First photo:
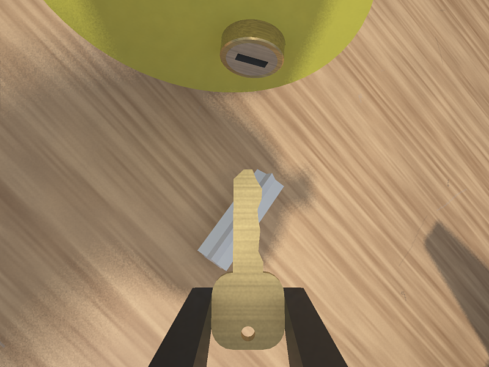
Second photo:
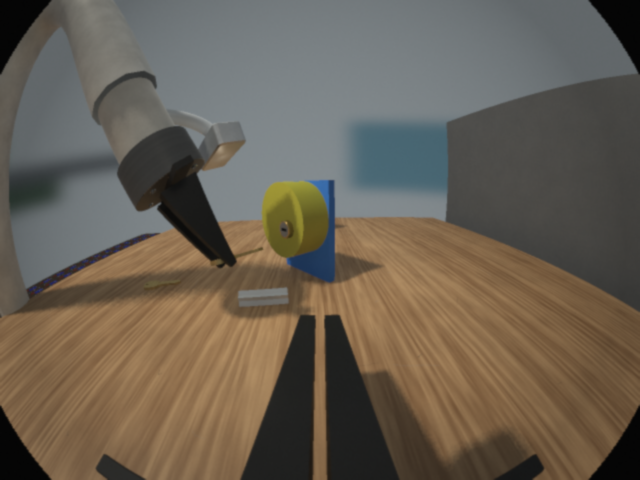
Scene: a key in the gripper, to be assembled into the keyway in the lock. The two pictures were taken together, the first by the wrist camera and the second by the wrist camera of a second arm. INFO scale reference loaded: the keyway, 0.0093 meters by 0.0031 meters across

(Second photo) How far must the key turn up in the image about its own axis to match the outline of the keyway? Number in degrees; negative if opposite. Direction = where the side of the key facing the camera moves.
-18

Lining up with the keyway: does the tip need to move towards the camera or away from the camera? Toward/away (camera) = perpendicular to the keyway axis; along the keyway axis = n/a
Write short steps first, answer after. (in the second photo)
The second photo: tip at (262, 248), keyway at (283, 229)
The first photo: tip at (248, 170), keyway at (251, 60)
Let g be the gap along the axis, d the offset away from the second photo's camera, and s the offset downward in the second photo
s ≈ 13.6 mm
In the second photo it looks 23.4 mm out along the axis: 0.85 g + 0.53 d - 0.02 s = 23.4
In the first photo it looks 1.9 mm across the axis (right is positive): -1.0 d = 1.9
Solving: g = 29.0 mm, d = -1.9 mm
=> away

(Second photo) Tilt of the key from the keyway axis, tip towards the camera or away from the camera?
away

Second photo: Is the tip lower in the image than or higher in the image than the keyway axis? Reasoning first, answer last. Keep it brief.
Tip at (262, 248), keyway at (283, 229)
Gap along the axis ≈ 29.0 mm
Pushed straight in, it lands at (287, 242)
Its miss has a component of 13.4 px down in the image
Scale that way ≈ 0.99 px/mm
Offset = 13.4 / 0.99 = 13.5 mm
=> lower

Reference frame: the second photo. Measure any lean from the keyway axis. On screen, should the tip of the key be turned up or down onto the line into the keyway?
down

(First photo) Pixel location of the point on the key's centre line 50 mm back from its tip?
(248, 341)

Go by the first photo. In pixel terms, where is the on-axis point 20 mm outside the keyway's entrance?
(245, 125)

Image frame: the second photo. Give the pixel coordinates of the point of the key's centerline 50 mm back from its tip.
(213, 263)

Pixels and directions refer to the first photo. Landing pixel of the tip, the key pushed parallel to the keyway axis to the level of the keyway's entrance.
(255, 86)
